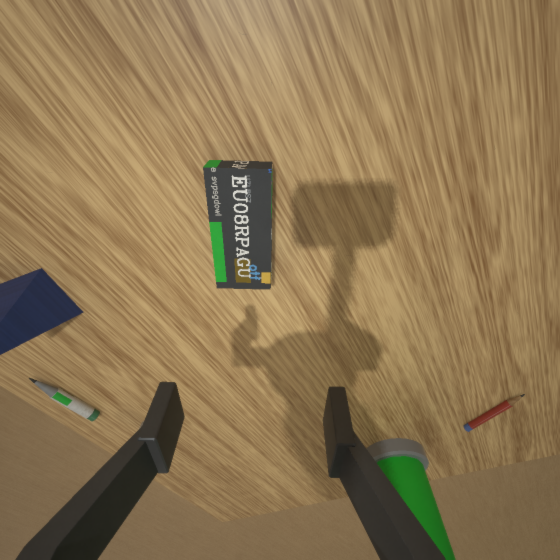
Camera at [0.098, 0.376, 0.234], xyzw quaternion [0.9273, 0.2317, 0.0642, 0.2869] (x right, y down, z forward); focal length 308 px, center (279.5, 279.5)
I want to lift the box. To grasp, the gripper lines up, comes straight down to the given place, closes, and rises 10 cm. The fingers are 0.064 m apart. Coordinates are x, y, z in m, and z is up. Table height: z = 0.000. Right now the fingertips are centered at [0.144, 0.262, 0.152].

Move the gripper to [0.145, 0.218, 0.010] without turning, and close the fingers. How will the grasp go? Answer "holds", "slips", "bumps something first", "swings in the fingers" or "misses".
holds

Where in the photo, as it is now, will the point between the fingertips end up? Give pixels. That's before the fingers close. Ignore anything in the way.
[247, 288]

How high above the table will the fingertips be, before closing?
0.010 m
